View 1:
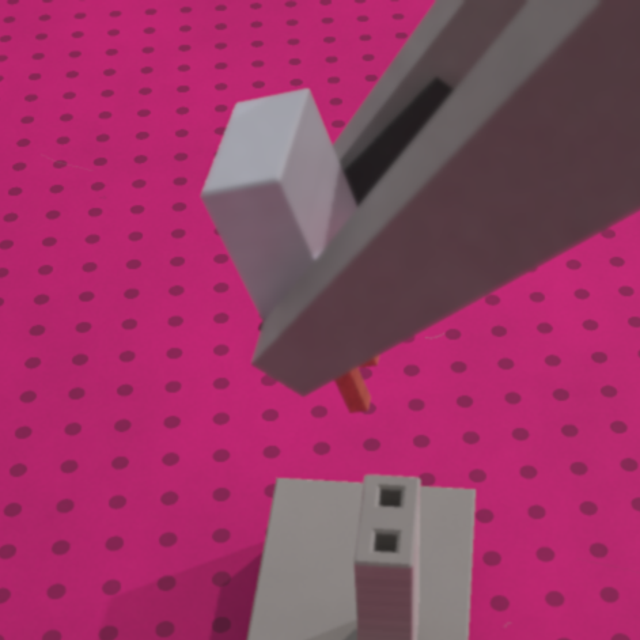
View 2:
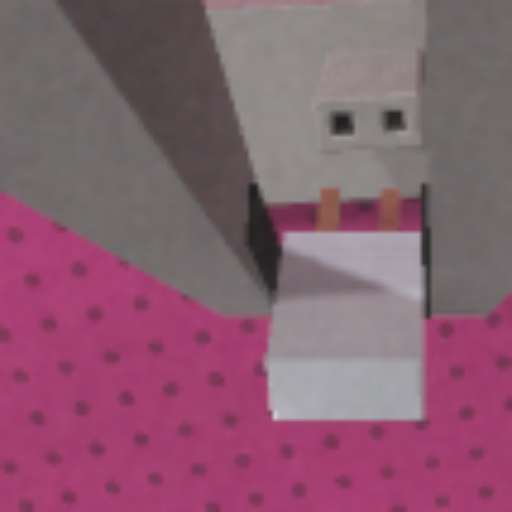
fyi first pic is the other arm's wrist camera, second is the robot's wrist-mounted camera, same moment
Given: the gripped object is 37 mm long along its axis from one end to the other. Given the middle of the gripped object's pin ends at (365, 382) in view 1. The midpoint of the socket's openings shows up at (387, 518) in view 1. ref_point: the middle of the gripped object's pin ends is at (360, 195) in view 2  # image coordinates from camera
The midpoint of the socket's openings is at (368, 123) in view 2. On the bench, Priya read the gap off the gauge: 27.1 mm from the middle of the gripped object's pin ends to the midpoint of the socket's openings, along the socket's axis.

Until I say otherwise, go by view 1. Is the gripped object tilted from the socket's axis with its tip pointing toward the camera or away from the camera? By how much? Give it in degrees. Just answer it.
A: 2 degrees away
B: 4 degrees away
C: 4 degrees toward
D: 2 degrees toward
C

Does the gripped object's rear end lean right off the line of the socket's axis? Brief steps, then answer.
Tip at (365, 382)
30 mm back along its center line: (280, 193)
If it were straight, that would be at (359, 192)
The difference has a component of 79.5 px left
At about 9.07 px/mm, that's 79.5 / 9.07 = 8.8 mm
Its rear end leans asin(8.8 / 30) = 17° that way, so its tip points right
Answer: No

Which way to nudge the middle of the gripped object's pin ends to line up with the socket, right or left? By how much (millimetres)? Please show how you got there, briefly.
Tip at (365, 382), socket at (387, 518)
Gap along the axis ≈ 27.1 mm
Pushed straight in, it lands at (369, 515)
Its miss has a component of 18.2 px left
Scale that way ≈ 7.11 px/mm
Offset = 18.2 / 7.11 = 2.6 mm
Answer: 2.6 mm right

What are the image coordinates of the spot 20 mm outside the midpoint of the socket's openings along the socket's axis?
(386, 422)

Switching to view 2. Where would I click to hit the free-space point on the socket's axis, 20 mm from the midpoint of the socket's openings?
(363, 161)

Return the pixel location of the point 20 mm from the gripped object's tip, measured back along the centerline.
(353, 291)

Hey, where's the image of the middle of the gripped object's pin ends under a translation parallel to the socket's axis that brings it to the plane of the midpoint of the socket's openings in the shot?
(368, 140)

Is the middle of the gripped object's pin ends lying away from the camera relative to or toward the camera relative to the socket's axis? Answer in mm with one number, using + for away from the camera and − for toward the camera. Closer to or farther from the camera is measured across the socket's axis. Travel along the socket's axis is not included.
2.6

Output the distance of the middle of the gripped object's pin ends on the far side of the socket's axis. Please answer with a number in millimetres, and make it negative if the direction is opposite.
2.6

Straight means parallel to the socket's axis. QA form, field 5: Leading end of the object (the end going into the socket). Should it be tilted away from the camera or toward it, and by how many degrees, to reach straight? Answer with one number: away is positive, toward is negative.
17°

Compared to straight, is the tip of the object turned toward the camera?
Yes
